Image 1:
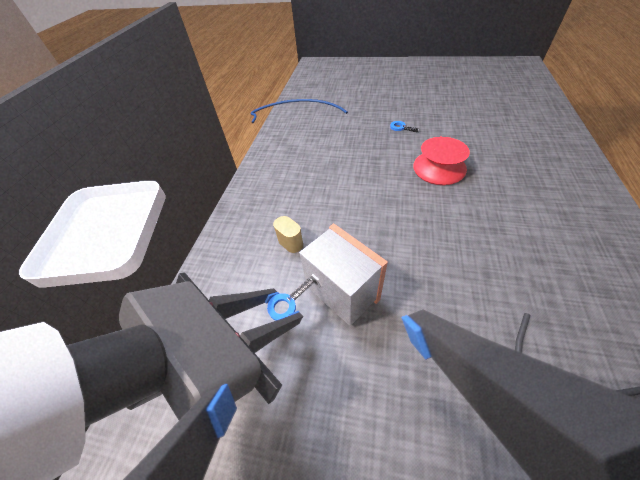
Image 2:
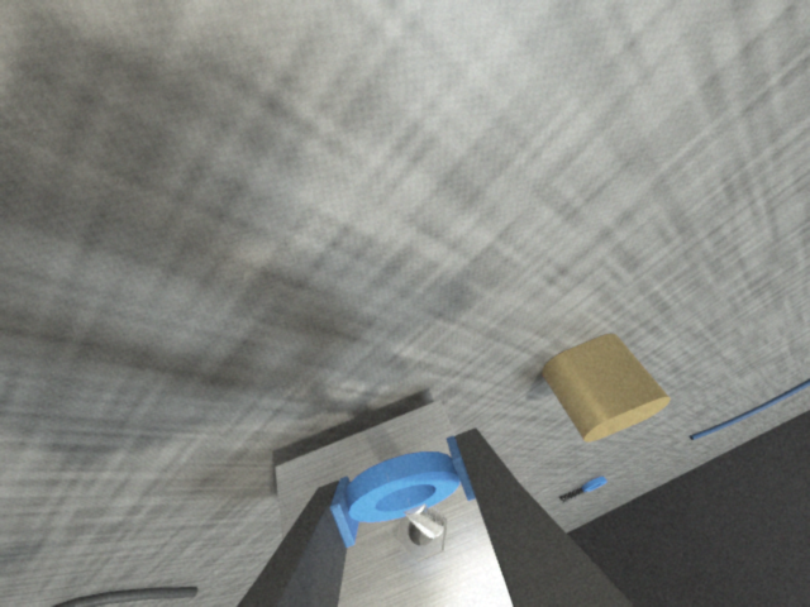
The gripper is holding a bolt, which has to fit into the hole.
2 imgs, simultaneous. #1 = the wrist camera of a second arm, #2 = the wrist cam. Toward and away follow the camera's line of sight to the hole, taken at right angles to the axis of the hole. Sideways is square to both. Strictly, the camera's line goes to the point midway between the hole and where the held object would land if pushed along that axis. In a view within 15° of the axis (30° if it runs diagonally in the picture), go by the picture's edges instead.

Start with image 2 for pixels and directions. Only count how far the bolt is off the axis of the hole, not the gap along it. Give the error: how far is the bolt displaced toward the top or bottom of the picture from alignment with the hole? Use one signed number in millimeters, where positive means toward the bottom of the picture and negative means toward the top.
-1.3 mm
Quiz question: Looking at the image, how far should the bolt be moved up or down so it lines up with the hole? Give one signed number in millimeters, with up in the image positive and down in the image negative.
-1.3 mm
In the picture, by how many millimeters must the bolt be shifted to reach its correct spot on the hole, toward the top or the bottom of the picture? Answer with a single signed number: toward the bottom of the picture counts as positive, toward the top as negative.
+1.3 mm
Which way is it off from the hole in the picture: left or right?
Right
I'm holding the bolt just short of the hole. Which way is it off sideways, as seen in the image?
Right.
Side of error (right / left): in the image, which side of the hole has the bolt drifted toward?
Right
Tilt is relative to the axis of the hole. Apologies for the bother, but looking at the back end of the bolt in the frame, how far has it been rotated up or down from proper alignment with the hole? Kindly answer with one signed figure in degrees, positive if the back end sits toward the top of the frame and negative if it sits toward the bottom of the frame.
+2.0°
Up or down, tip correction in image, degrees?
Up 2.0°
